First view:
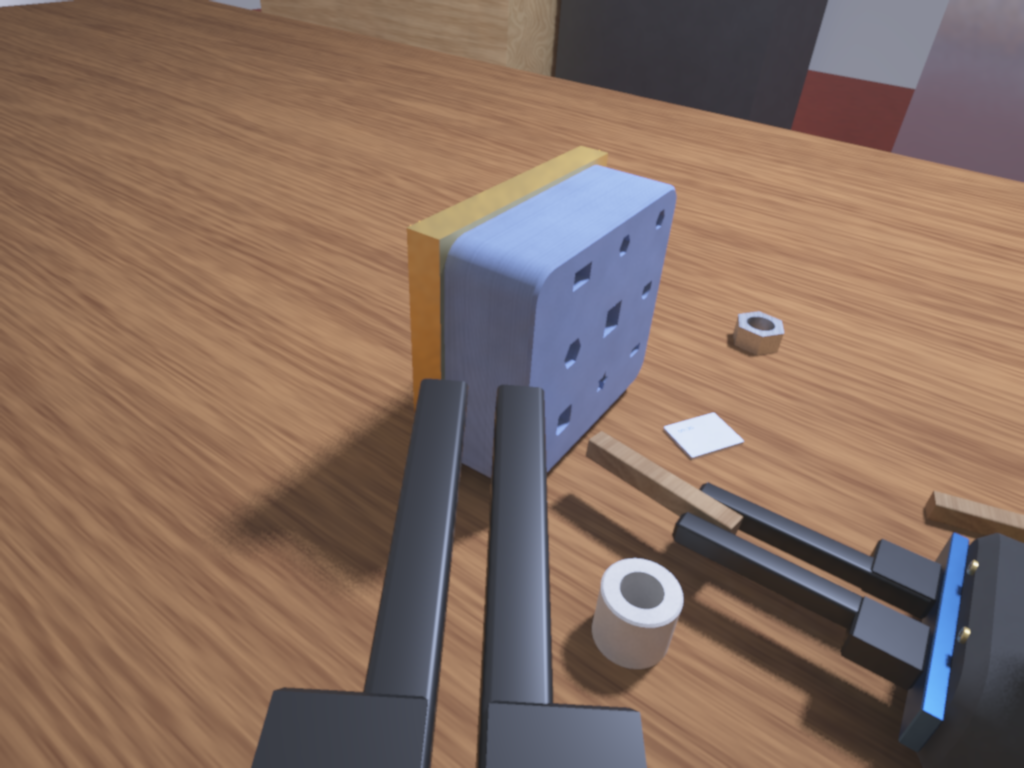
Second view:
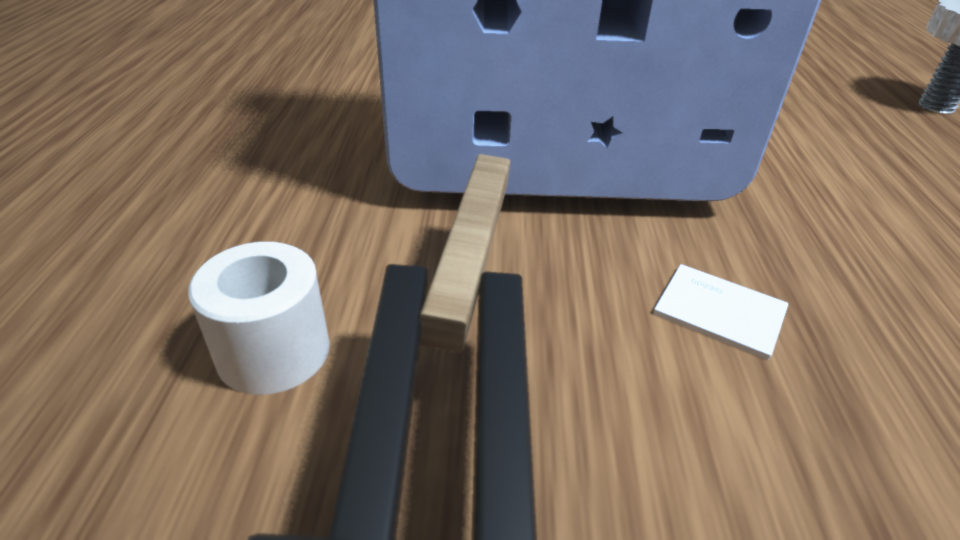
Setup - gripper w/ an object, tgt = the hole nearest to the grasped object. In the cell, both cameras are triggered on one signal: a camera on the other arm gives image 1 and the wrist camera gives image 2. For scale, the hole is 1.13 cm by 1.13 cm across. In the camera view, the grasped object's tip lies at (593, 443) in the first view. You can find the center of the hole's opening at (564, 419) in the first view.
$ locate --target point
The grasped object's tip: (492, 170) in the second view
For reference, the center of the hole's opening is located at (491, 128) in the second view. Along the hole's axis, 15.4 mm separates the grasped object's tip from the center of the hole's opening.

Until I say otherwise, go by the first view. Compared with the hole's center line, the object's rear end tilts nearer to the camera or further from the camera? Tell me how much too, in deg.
Nearer, 6.4 degrees
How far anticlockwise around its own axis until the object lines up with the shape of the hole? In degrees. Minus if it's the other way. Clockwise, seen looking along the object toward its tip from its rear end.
3.5
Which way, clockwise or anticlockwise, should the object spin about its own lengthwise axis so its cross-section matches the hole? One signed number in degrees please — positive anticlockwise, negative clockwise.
3.5
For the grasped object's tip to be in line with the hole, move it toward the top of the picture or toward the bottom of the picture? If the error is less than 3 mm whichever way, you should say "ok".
Up
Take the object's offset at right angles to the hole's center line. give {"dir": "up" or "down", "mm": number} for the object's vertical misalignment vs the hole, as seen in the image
{"dir": "down", "mm": 4.1}
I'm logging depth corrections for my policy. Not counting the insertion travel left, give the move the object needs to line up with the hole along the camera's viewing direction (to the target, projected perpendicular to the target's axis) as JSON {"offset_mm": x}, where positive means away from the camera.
{"offset_mm": -4.4}
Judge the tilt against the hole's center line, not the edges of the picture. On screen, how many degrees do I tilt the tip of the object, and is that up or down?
6.4°, down
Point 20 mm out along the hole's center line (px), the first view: (604, 438)
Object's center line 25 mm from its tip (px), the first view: (641, 473)
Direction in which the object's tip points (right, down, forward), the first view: [-0.73, -0.45, 0.52]
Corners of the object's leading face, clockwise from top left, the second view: (477, 153), (510, 159), (506, 187), (474, 182)
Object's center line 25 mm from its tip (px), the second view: (477, 218)
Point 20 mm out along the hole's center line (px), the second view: (491, 160)
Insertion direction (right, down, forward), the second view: [0.02, -0.64, 0.77]
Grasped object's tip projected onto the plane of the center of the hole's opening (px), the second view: (492, 146)
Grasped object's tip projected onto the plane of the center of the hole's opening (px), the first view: (563, 429)
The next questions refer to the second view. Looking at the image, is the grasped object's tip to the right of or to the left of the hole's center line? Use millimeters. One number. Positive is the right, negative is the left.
0.2
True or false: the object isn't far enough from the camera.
False
